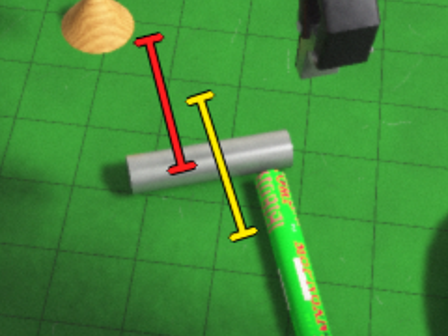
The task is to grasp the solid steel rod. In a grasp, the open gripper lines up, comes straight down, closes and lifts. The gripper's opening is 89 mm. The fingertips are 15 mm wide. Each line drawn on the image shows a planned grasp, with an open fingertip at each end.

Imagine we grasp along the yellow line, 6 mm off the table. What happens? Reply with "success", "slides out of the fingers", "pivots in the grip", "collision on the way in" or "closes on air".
success
